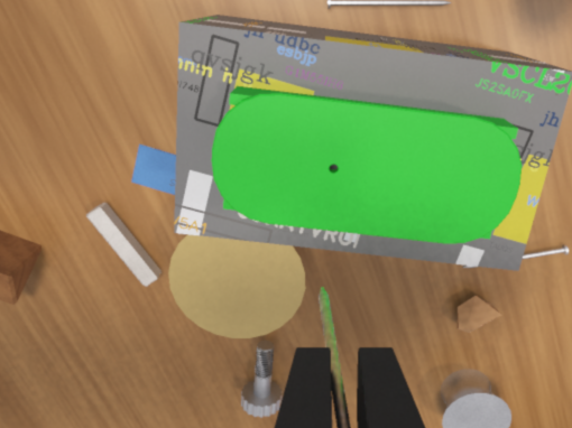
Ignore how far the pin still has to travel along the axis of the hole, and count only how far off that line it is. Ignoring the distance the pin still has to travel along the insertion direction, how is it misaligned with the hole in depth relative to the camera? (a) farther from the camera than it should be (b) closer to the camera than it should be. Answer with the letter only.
a

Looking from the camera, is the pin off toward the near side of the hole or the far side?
Far side

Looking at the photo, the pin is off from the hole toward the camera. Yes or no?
No

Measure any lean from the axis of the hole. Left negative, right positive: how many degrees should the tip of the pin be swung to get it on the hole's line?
5°

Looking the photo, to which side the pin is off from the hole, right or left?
Left

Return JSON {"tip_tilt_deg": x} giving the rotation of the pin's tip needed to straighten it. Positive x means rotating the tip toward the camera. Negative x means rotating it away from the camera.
{"tip_tilt_deg": -7}

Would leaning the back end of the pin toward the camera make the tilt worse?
No
